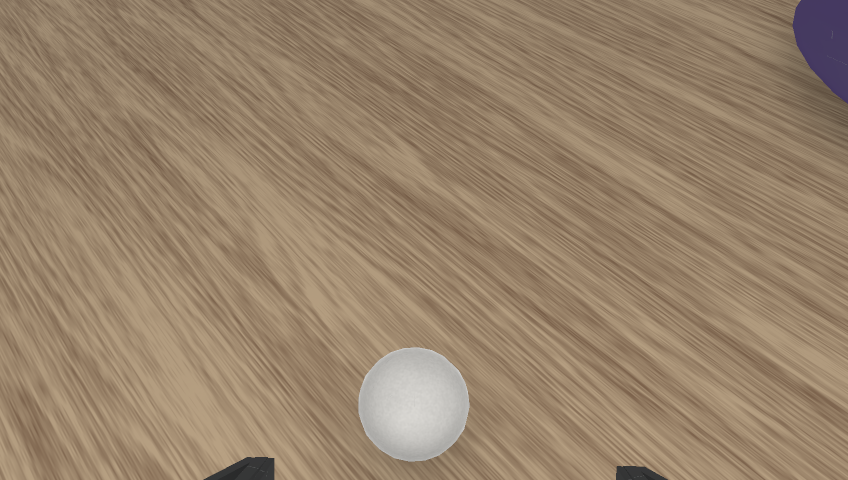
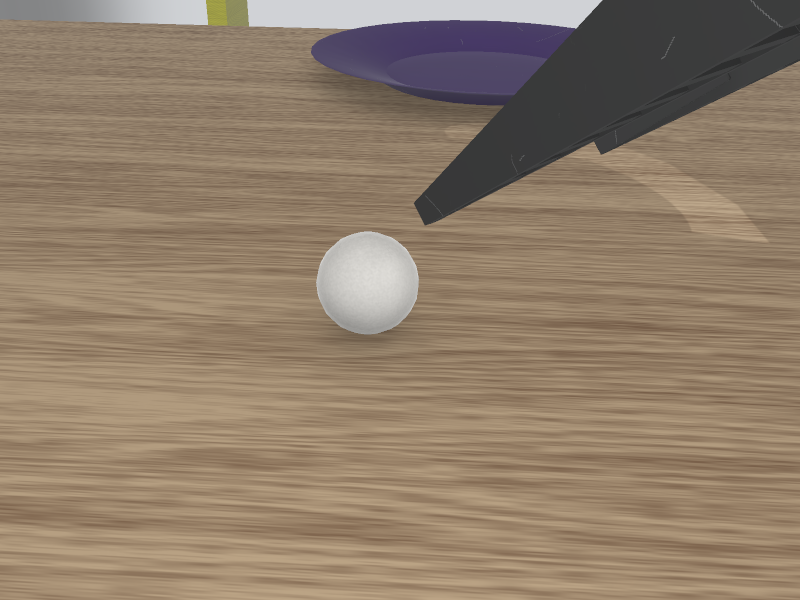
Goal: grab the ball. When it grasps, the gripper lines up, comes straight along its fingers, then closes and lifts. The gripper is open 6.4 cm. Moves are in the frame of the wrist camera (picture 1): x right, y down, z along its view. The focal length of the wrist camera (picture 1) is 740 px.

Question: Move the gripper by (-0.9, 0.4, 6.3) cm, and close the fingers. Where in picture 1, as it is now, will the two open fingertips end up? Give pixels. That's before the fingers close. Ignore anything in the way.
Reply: (289, 415) and (523, 420)

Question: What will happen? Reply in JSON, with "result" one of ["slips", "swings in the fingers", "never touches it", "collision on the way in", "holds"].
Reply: {"result": "holds"}

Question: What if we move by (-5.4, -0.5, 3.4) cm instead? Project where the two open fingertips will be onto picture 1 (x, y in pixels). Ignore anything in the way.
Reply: (75, 403) and (345, 409)

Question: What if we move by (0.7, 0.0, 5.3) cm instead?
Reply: (341, 408) and (588, 413)
